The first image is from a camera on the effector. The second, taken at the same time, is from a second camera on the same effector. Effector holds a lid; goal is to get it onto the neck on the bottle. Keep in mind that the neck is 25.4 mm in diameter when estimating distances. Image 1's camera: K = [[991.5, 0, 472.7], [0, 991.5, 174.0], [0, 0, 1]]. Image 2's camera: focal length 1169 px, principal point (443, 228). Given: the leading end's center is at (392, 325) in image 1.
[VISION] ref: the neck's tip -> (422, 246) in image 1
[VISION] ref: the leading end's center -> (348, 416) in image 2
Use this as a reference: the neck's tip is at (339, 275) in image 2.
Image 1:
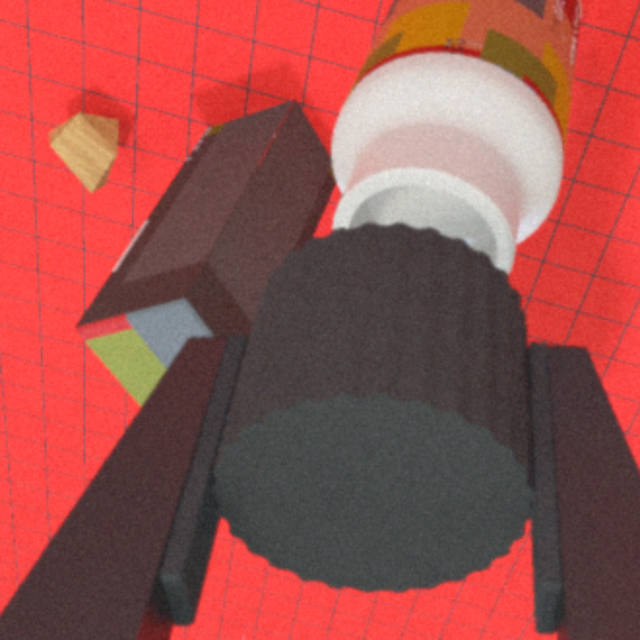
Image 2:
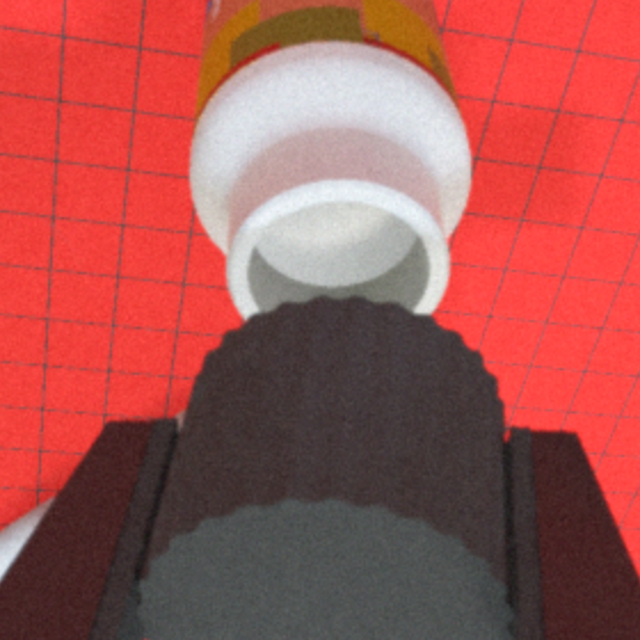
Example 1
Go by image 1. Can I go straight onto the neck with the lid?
No. Tilt the lid's rear end 7° left, pivoting on its leading end. Move the lid 0.7 mm right and 3.2 mm to the far side. Then guide it straight on.
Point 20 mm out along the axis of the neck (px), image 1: (391, 351)
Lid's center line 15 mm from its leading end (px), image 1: (382, 425)
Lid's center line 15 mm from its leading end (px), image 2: (335, 533)
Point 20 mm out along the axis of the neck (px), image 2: (348, 400)
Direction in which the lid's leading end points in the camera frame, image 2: [0.01, -0.59, 0.81]
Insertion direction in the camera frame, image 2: [-0.12, -0.59, 0.80]
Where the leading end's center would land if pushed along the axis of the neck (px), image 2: (340, 297)
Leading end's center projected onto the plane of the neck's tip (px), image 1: (422, 227)

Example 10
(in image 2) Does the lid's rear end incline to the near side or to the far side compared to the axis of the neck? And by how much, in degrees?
Near side, 1°
